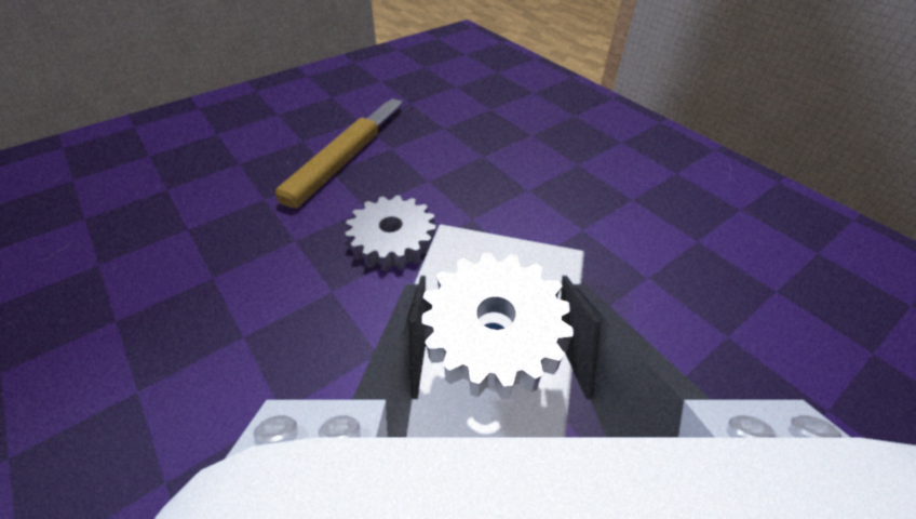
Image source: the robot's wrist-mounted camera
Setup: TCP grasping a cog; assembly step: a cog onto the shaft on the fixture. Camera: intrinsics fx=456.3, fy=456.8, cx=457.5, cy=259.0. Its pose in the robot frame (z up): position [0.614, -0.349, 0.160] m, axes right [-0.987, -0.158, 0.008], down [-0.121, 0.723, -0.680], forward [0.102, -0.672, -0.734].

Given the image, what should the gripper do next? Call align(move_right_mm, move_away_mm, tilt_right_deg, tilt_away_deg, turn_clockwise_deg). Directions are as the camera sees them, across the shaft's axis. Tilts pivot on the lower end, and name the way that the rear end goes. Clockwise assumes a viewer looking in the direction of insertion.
align(-0.2, -0.2, 1, 4, 0)
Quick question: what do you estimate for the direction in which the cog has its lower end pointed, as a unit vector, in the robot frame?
[-0.01, -0.08, -1.00]
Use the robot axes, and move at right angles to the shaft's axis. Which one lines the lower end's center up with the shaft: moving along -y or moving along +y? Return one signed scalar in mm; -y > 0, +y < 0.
-0.2
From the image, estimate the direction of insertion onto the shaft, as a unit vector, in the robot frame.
[0.00, 0.00, -1.00]
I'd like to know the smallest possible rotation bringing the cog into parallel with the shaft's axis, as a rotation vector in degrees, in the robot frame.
[4, -1, 0]
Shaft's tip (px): (493, 333)
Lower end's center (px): (494, 329)
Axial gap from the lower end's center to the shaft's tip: 1.8 mm
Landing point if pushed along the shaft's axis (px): (494, 332)
